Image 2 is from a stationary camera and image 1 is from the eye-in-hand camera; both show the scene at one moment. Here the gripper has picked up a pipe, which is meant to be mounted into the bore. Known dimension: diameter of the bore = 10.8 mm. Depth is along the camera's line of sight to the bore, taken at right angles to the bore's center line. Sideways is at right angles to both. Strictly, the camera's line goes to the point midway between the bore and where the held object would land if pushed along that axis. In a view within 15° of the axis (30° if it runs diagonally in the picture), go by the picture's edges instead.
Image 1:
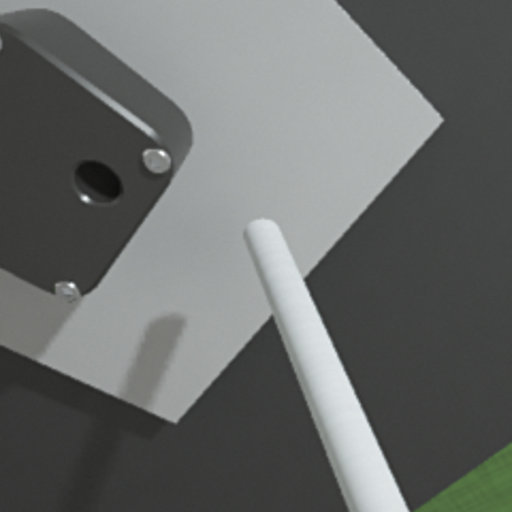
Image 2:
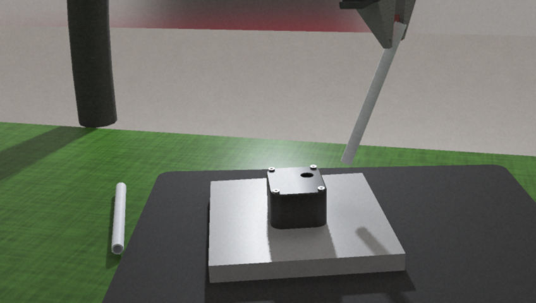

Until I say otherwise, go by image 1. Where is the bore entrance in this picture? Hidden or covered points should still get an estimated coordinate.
(96, 183)
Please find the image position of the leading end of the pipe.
(261, 234)
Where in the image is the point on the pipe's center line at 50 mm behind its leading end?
(313, 355)
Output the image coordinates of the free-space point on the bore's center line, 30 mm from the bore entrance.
(56, 228)
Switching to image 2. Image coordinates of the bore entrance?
(306, 175)
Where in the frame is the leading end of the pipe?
(346, 162)
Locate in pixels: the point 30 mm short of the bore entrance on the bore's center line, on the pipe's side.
(306, 144)
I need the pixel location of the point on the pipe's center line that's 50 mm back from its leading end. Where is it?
(365, 113)
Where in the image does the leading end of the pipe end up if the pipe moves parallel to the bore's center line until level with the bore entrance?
(346, 165)
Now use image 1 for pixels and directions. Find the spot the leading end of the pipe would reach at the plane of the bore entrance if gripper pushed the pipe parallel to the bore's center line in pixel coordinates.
(262, 230)
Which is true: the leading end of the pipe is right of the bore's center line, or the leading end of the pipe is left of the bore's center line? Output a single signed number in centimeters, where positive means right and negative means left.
4.08
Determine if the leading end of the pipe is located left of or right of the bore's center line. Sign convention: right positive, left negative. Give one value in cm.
4.08
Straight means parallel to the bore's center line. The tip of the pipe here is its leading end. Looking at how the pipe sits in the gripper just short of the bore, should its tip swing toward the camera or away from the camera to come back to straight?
Its tip should swing 2° away from the camera.
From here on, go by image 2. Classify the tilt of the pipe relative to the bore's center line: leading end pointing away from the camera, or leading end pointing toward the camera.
Toward
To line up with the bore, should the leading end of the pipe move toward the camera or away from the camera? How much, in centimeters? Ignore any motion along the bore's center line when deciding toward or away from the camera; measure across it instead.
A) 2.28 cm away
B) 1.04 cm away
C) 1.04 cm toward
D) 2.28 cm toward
D
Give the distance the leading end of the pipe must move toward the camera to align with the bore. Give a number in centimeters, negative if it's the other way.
2.28
